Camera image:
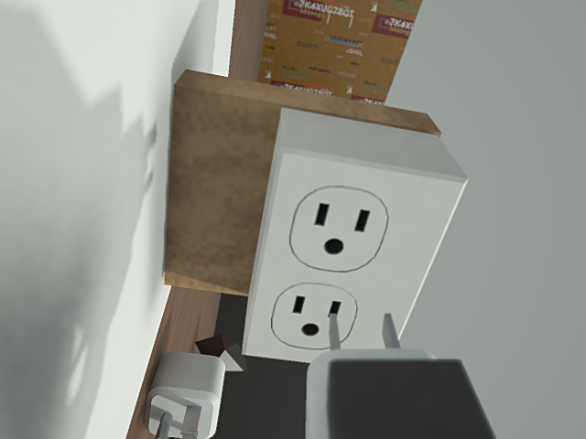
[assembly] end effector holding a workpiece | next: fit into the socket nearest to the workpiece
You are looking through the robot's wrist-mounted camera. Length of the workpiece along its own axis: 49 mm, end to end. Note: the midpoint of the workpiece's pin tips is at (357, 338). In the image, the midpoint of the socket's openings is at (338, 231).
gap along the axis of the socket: 41 mm
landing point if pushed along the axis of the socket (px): (341, 242)
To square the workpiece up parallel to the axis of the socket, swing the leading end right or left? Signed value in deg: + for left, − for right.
-1
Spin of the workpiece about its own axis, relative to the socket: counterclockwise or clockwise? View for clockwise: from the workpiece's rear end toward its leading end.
counterclockwise
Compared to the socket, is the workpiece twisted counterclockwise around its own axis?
yes
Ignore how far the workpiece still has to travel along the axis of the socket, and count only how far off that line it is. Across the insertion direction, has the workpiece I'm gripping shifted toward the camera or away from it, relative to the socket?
It has shifted away from the camera.
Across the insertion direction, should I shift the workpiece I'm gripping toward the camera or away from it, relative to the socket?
I should shift it toward the camera.
